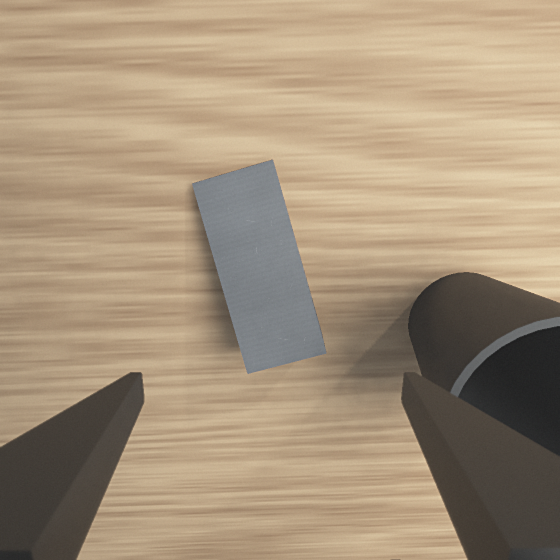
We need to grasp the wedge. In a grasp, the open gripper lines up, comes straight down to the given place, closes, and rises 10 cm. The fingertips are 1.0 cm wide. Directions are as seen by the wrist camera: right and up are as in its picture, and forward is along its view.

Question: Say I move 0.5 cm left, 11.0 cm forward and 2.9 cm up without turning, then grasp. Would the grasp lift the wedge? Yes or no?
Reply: Yes

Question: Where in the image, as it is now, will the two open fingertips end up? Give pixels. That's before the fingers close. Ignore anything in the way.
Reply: (197, 280) and (334, 281)

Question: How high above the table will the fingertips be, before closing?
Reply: 0.8 cm
